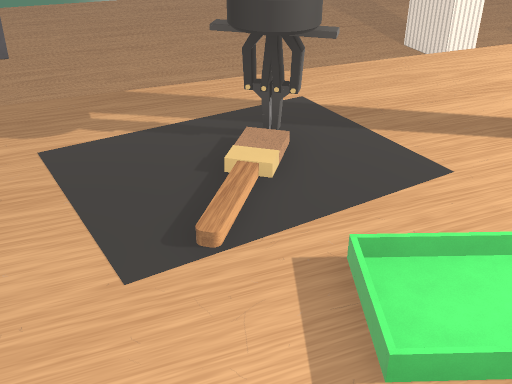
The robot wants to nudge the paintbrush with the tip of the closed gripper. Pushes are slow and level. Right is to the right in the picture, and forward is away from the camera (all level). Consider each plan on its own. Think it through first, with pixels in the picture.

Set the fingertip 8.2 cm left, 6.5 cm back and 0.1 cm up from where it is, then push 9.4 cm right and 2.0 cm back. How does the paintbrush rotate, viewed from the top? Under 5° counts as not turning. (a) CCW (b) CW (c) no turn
Center of mass: [247, 169]
Path: [176, 155] to [288, 167]
Looking along the push, its line passes 0.8 cm left of the center of mass.
Pushing on the left turns it clockwise.
Answer: b

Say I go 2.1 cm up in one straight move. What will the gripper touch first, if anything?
Path of the gripper's tip: [271, 128] to [272, 107]
Height above the table: 0.6 cm to 2.7 cm
Nothing is in the way.
Answer: Nothing

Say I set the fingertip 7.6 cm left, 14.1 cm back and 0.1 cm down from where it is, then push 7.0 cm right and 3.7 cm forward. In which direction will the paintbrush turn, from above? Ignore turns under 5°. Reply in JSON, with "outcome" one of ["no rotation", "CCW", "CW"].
Center of mass: [247, 169]
Path: [172, 204] to [266, 181]
Looking along the push, its line passes 2.3 cm right of the center of mass.
Pushing on the right turns it counterclockwise.
Answer: {"outcome": "CCW"}

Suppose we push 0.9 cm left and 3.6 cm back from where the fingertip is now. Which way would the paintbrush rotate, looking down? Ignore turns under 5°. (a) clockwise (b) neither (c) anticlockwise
Center of mass: [247, 169]
Path: [271, 128] to [262, 143]
The line of the push goes through the center of mass.
That leaves almost no lever to turn it.
Answer: b

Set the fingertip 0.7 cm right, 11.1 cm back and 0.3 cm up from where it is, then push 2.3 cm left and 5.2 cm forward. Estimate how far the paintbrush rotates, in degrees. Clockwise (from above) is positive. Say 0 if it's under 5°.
Center of mass: [247, 169]
Path: [284, 180] to [255, 151]
Looking along the push, its line passes 1.7 cm right of the center of mass.
Pushing on the right turns it counterclockwise.
Answer: -16

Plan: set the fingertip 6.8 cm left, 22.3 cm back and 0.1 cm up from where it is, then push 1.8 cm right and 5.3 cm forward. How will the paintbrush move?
Center of mass: [247, 169]
Path: [167, 269] to [204, 222]
The line of the push goes through the center of mass.
That leaves almost no lever to turn it.
Answer: It slides along with almost no turn.
